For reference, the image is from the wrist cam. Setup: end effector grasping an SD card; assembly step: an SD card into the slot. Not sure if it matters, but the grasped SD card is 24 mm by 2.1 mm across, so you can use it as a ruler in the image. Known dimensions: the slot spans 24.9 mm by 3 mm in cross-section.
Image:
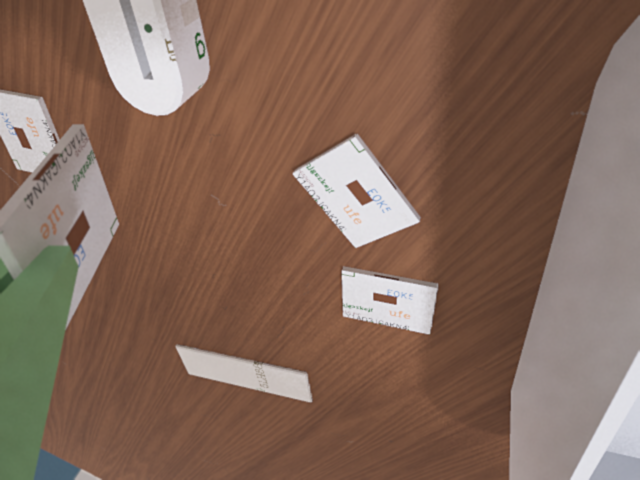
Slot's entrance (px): (132, 27)
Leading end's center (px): (98, 177)
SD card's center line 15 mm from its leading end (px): (69, 222)
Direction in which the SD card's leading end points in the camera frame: [-0.01, -0.64, 0.77]

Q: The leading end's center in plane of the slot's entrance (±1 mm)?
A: No
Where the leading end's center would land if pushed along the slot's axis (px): (179, 106)

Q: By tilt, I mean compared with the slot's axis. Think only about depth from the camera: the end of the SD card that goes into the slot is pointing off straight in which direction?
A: Away from the camera

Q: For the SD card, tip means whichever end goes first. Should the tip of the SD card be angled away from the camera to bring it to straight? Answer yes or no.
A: no

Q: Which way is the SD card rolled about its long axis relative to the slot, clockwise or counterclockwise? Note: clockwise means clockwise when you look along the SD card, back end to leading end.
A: Clockwise

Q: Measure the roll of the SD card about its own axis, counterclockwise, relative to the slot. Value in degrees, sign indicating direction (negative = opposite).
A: -3
